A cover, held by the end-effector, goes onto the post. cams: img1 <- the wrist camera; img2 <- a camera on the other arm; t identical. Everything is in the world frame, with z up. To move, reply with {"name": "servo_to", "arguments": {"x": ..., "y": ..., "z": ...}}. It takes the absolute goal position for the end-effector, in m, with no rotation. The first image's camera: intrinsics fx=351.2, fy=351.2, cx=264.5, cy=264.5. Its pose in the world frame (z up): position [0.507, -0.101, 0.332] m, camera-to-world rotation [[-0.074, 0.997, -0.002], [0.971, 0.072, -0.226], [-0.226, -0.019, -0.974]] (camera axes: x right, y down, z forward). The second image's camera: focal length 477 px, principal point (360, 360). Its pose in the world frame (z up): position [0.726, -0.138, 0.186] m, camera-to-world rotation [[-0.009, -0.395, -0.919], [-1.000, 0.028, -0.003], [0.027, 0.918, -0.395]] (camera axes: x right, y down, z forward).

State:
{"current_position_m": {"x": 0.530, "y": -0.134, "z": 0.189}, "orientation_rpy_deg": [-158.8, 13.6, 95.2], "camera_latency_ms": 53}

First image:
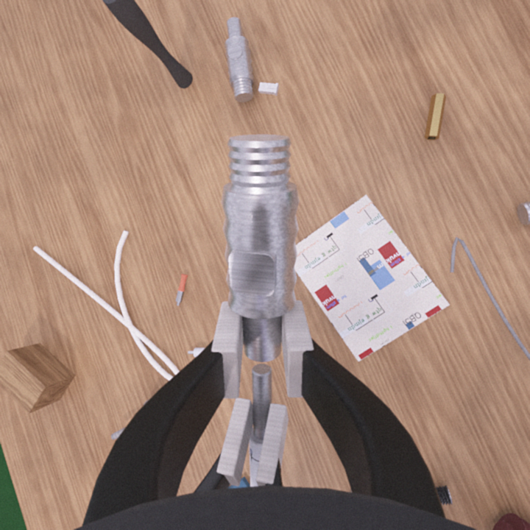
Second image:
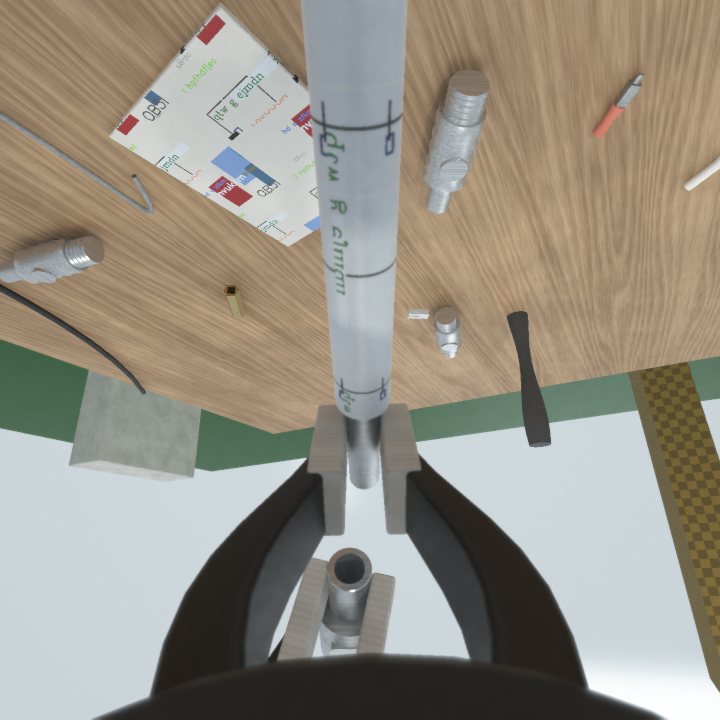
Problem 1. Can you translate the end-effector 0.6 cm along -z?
{"name": "servo_to", "arguments": {"x": 0.530, "y": -0.134, "z": 0.183}}

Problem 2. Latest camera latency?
53 ms
